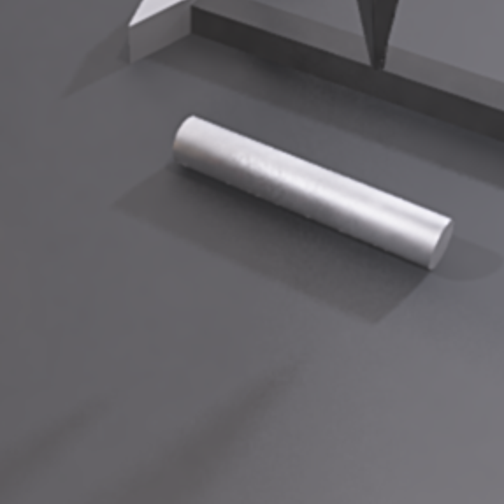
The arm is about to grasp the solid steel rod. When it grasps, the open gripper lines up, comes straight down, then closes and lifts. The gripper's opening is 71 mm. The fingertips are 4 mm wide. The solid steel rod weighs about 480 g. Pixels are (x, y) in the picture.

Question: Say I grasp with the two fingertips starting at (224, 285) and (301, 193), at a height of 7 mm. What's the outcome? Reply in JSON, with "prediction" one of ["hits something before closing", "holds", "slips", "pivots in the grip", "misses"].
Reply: {"prediction": "hits something before closing"}
